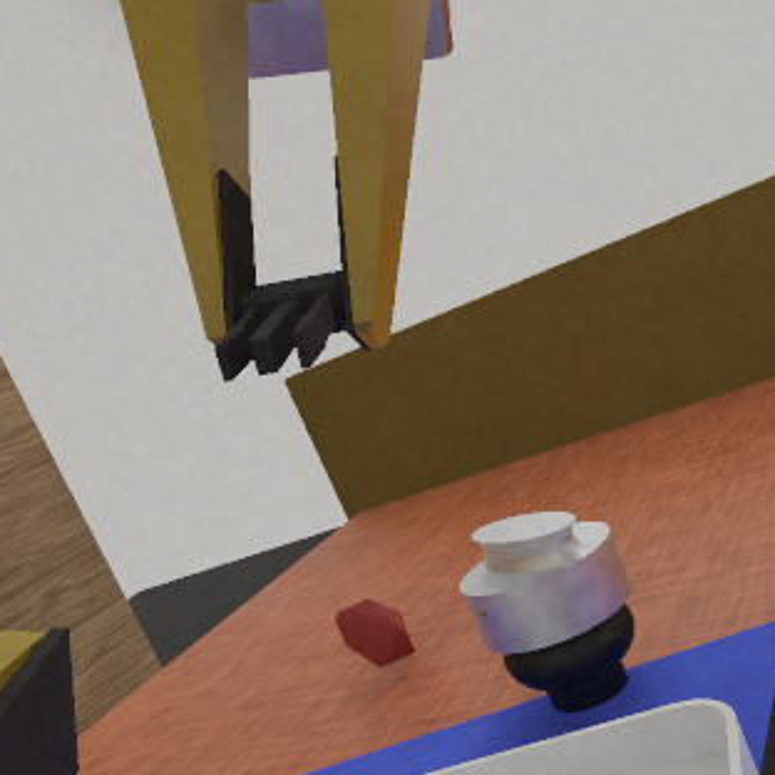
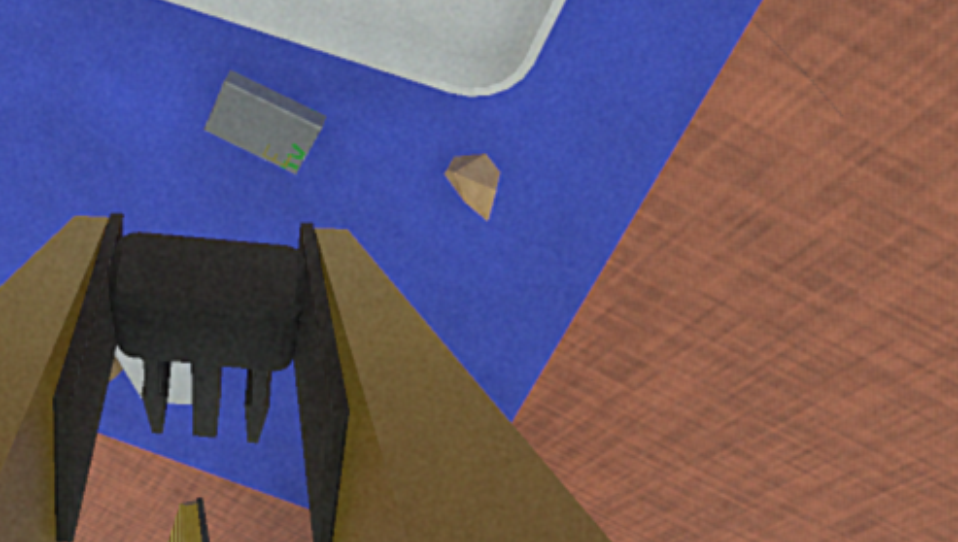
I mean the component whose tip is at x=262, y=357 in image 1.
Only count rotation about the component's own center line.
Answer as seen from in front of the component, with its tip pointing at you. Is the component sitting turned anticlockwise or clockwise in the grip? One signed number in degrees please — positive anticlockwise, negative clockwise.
4
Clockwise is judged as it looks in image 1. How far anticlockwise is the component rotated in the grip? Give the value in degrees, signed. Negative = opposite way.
4
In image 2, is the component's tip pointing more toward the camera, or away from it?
away
